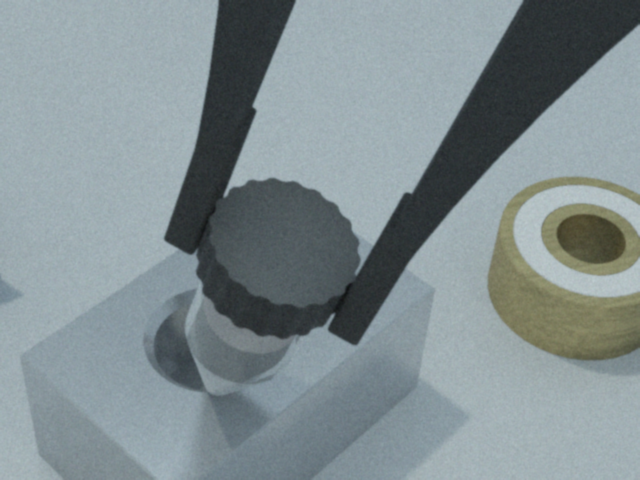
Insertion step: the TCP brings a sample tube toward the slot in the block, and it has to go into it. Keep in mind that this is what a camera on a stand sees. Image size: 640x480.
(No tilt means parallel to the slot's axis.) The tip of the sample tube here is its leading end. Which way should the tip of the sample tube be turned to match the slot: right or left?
Right

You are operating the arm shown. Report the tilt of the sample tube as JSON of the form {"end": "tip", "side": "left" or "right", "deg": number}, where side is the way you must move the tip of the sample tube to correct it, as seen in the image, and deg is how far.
{"end": "tip", "side": "right", "deg": 14}

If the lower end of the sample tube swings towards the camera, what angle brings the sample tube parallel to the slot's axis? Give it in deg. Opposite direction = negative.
8

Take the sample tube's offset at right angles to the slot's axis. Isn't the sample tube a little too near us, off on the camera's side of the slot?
Yes

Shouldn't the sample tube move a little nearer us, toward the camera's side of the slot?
No
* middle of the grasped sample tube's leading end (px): (217, 383)
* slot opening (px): (211, 337)
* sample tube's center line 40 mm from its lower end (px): (270, 272)
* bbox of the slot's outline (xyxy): [153, 294, 269, 384]
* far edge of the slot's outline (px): (211, 294)
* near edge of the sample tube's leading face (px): (217, 395)
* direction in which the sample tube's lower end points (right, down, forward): [-0.30, 0.57, 0.76]
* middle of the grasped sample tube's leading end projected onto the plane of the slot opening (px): (217, 386)
